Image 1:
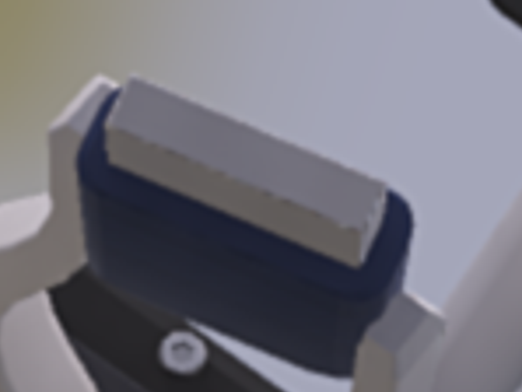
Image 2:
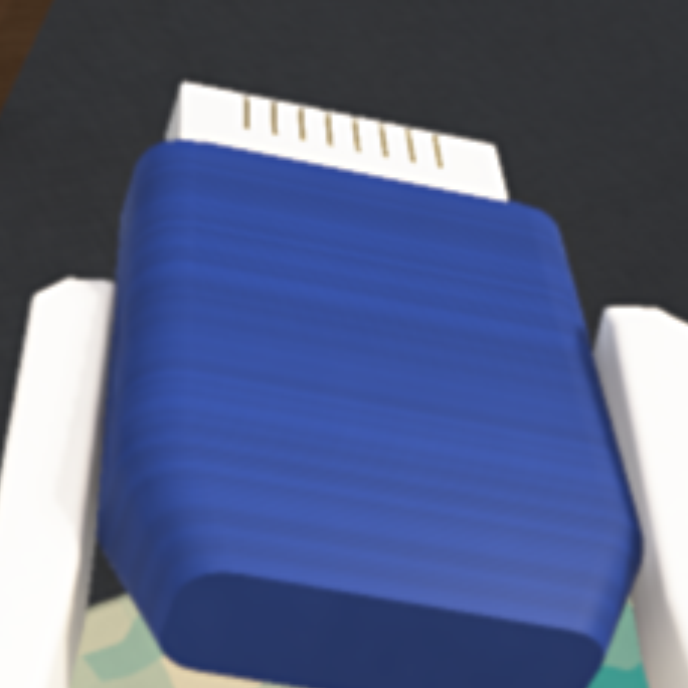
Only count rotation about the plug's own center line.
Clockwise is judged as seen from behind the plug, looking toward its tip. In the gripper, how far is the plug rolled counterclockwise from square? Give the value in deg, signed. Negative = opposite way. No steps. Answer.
-13.3
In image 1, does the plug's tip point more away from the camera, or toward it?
Toward
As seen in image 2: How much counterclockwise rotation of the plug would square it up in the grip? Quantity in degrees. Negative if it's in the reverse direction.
13.3
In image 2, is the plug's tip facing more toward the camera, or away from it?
Away
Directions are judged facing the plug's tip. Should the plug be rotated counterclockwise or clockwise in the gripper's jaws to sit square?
Clockwise
